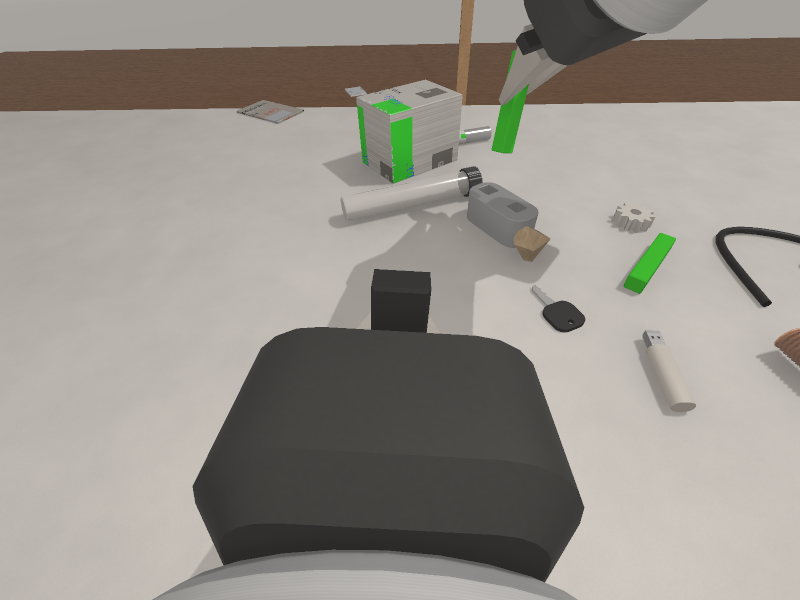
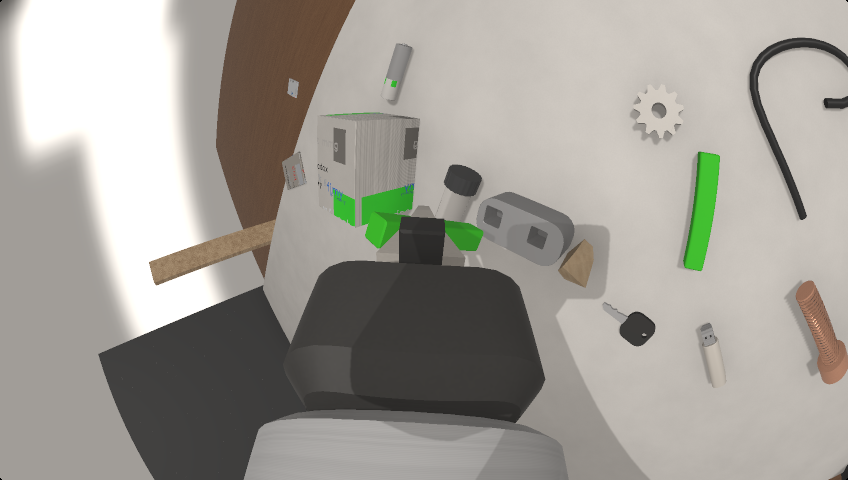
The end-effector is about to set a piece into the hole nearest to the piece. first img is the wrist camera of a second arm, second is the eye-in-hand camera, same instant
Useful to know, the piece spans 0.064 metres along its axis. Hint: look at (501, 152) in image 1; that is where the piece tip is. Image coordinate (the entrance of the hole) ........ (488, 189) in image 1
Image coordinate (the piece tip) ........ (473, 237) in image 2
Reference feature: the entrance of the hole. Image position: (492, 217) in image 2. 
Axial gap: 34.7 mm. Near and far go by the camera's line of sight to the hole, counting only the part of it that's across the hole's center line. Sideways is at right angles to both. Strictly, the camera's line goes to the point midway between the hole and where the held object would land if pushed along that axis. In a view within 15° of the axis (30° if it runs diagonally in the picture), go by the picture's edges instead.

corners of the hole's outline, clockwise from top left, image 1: (477, 188), (489, 184), (499, 190), (487, 194)
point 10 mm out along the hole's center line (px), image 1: (490, 178)
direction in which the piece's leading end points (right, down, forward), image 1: [-0.12, 0.88, 0.46]
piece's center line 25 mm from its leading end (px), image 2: (441, 234)
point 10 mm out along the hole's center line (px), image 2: (484, 220)
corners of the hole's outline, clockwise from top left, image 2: (486, 205), (502, 212), (498, 229), (482, 222)
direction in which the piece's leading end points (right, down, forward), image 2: [0.73, 0.04, 0.68]
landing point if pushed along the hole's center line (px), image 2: (502, 221)
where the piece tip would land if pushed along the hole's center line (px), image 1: (495, 193)
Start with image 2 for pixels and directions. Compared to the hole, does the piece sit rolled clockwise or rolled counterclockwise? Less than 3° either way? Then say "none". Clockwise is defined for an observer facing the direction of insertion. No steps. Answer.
none
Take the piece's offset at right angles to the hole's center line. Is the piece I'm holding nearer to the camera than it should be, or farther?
It's nearer than it should be.
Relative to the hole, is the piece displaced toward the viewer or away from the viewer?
Toward the viewer
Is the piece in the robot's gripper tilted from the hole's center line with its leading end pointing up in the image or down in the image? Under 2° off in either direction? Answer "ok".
down
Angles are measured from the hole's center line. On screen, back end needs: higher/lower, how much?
Lower, 19°
